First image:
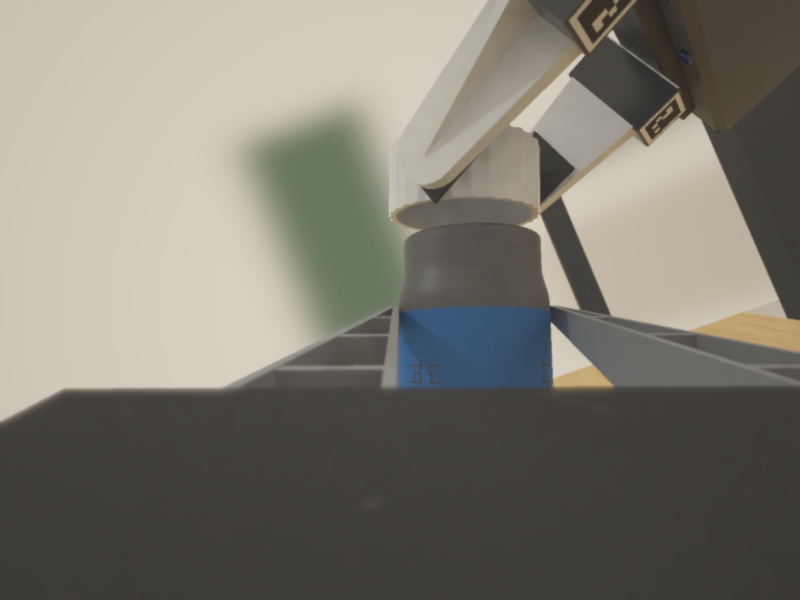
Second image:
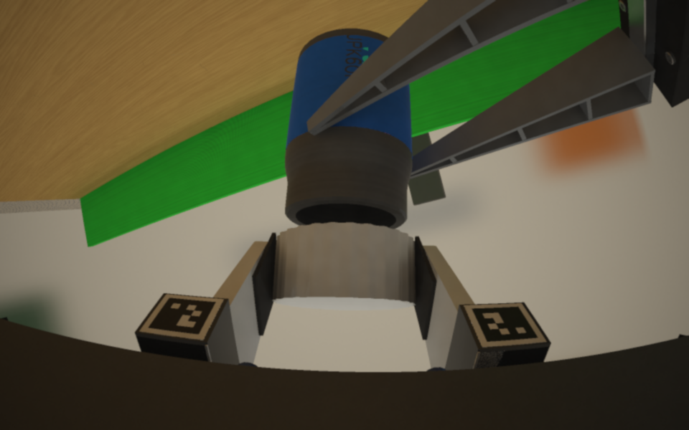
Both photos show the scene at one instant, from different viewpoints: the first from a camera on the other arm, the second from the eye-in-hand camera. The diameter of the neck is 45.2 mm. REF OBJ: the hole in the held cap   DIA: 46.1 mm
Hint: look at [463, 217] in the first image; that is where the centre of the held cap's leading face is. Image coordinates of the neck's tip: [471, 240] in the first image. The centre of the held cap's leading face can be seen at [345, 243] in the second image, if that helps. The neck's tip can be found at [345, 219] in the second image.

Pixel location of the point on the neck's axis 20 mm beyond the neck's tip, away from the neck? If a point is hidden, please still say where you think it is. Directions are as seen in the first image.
[469, 182]
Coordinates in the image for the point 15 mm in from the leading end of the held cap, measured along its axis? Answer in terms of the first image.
[463, 174]
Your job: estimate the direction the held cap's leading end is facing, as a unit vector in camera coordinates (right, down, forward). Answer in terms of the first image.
[-0.01, 1.00, -0.08]
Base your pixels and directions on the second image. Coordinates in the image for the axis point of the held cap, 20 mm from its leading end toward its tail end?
[344, 296]
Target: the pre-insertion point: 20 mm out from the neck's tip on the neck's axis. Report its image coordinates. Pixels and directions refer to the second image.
[343, 273]
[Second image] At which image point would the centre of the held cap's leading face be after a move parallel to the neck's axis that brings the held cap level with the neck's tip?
[346, 221]
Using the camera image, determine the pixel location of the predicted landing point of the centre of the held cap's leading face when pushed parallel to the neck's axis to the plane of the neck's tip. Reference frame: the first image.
[463, 241]
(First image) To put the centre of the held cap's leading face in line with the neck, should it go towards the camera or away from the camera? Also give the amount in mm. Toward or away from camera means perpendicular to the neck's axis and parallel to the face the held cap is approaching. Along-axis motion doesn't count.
Towards, 1.1 mm
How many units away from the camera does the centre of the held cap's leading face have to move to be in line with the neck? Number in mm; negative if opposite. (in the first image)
-1.1
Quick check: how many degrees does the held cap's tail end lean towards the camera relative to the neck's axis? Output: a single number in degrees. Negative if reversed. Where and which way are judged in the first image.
2
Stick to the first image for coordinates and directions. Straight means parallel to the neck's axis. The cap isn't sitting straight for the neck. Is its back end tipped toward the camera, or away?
Toward
